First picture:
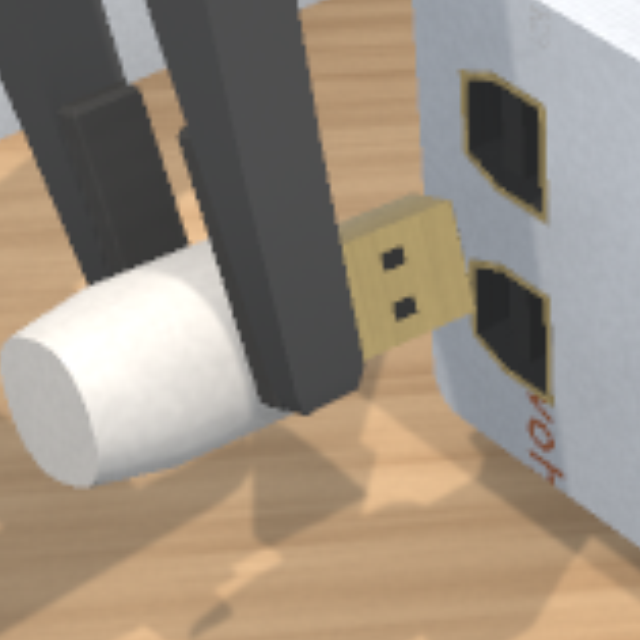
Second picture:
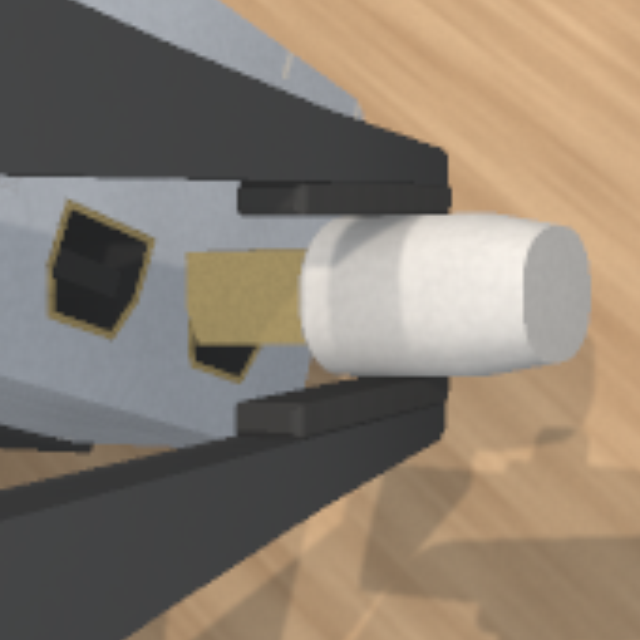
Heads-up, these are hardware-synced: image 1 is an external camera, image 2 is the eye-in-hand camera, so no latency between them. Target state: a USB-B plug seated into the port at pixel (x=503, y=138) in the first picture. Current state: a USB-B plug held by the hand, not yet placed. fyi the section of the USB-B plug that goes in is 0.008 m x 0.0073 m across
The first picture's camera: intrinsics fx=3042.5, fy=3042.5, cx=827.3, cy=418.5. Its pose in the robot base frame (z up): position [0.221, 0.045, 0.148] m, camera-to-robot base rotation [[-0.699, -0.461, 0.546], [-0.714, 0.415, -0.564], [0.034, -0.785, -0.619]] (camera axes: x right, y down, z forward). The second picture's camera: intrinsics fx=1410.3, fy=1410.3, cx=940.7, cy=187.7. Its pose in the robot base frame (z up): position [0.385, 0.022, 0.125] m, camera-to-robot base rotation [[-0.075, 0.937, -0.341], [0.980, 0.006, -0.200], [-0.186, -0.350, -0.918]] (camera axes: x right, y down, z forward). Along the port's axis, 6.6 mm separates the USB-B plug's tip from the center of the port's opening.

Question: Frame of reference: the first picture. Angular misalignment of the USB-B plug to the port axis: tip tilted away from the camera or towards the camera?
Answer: away
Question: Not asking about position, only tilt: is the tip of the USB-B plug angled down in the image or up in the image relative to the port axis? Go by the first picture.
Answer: down
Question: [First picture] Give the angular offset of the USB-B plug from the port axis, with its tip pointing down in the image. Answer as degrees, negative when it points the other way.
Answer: 2
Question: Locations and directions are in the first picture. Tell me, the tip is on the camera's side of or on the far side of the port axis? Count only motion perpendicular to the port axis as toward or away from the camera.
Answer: far side
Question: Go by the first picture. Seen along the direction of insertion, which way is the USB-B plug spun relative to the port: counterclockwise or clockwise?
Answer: It's spun counterclockwise.
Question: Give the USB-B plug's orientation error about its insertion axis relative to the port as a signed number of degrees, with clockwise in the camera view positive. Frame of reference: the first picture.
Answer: -20°
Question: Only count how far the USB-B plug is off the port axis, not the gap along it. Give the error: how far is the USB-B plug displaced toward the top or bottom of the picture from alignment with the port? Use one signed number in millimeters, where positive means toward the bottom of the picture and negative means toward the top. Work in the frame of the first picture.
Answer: +5 mm
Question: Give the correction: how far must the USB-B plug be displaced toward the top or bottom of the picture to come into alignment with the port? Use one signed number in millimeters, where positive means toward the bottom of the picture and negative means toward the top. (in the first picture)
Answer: -5 mm
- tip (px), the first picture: (433, 248)
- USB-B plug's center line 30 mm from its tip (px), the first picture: (55, 409)
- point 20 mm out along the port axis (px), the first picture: (264, 250)
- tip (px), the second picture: (221, 295)
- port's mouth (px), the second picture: (97, 273)
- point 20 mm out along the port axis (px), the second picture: (324, 278)
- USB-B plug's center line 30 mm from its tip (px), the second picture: (551, 294)
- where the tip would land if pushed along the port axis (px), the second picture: (151, 293)
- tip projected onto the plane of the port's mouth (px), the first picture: (507, 212)
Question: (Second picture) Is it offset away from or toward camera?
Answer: Away
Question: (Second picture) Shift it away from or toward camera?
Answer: Toward
